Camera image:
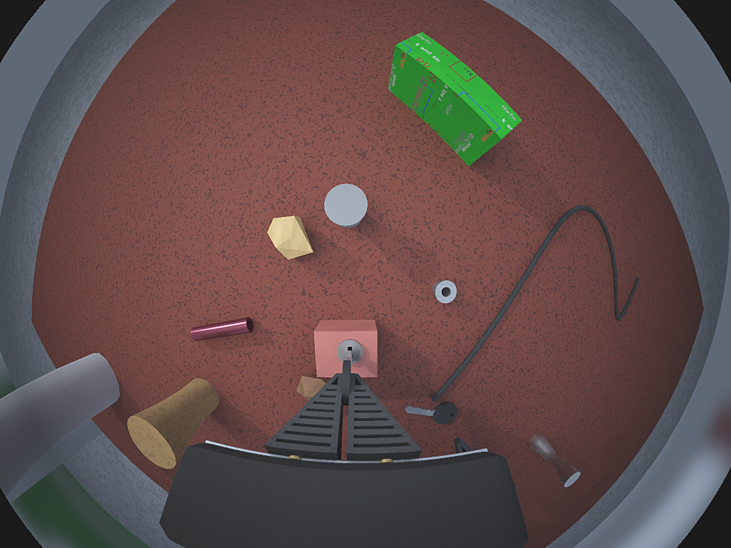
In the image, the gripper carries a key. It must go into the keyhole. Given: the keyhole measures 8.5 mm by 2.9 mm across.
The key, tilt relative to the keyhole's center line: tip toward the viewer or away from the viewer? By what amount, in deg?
1° toward

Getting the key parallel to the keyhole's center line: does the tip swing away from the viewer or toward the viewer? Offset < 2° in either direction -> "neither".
neither

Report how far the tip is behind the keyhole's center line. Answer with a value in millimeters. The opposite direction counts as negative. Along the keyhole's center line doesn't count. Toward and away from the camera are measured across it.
0

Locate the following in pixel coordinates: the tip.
[349, 354]

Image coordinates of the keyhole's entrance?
[349, 352]

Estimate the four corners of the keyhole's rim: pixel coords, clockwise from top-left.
[347, 346], [351, 346], [352, 358], [348, 358]

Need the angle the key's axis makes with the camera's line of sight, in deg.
23

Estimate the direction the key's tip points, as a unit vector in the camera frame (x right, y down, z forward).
[0.00, -0.09, 1.00]

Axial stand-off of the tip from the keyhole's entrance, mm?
3 mm

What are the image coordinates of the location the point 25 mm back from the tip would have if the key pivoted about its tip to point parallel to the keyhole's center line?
[348, 369]

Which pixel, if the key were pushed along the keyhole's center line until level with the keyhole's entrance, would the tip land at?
[349, 352]

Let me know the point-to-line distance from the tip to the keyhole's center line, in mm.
0
